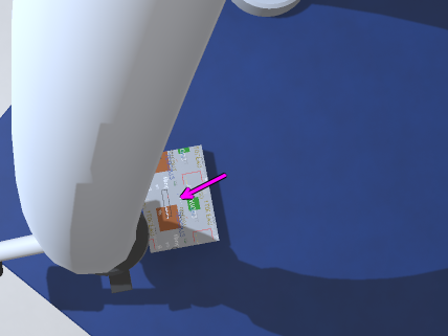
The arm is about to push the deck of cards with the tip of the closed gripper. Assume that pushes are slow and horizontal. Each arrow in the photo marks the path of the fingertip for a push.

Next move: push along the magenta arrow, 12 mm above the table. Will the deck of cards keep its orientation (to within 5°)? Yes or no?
Yes
